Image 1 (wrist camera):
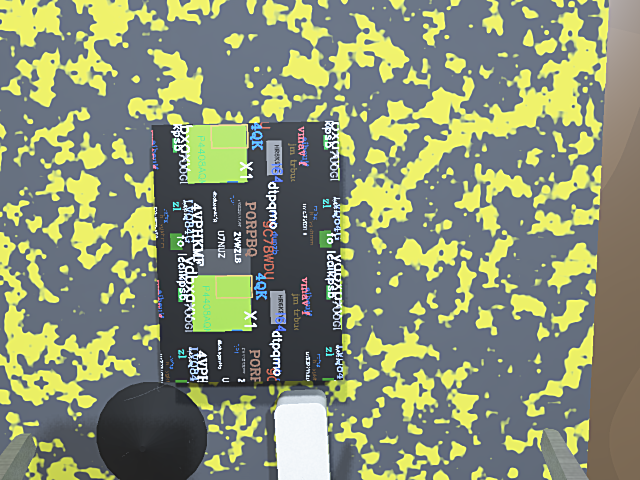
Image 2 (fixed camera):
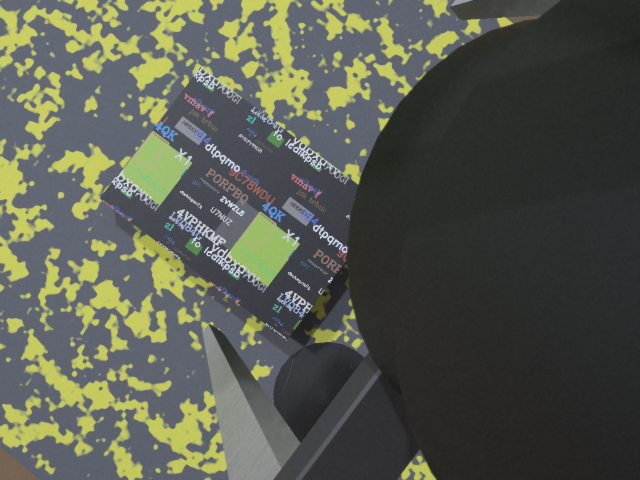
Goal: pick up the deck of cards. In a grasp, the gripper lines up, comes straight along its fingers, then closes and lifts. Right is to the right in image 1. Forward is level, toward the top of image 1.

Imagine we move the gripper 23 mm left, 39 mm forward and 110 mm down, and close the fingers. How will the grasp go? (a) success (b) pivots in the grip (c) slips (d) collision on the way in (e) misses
a
